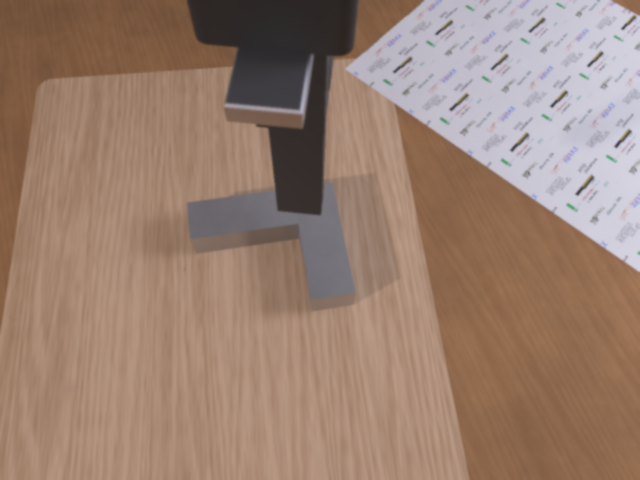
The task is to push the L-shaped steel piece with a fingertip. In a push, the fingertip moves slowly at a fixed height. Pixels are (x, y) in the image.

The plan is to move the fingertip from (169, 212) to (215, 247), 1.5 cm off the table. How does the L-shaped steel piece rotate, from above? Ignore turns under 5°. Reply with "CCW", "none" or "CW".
CCW
